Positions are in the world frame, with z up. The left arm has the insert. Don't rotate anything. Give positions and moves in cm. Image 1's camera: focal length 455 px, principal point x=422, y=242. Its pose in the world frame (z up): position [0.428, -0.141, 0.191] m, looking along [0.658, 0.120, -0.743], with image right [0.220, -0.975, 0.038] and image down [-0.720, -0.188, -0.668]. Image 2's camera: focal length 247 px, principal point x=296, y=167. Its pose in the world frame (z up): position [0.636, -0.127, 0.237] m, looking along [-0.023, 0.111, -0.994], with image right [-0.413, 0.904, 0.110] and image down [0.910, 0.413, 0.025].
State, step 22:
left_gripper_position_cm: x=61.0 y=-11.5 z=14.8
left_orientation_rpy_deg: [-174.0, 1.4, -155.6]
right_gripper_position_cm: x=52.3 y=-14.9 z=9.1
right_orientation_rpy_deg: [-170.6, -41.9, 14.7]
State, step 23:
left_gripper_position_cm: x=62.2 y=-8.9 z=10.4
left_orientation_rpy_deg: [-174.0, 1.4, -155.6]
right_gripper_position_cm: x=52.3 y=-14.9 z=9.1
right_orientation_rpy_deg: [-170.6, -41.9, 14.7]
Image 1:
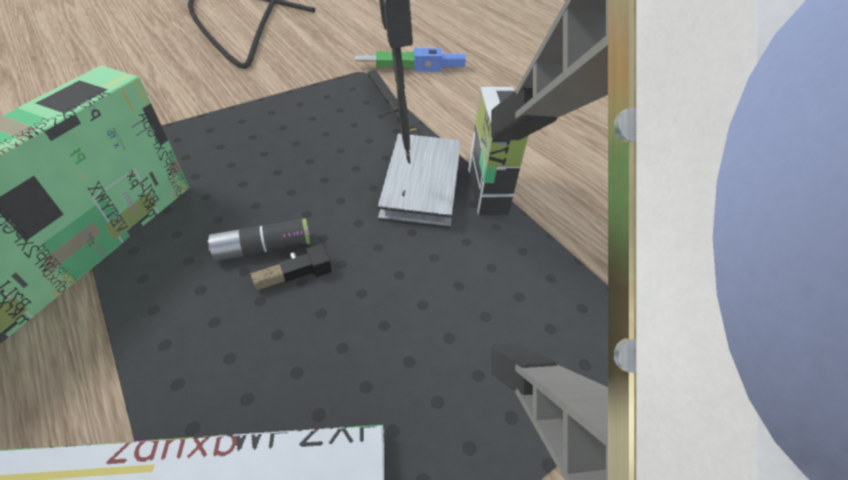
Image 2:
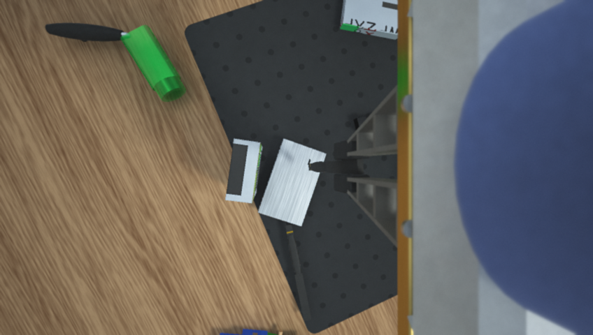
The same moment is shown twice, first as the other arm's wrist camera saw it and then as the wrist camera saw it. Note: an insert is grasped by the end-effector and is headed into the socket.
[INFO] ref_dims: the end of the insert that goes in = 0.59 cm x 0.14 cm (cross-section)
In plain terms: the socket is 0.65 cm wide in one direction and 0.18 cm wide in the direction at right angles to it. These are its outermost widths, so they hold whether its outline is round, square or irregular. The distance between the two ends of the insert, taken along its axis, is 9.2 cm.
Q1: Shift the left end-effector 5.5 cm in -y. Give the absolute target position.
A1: x=62.2 y=-14.4 z=10.4
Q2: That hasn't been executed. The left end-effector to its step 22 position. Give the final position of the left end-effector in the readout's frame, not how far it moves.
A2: x=61.0 y=-11.5 z=14.8
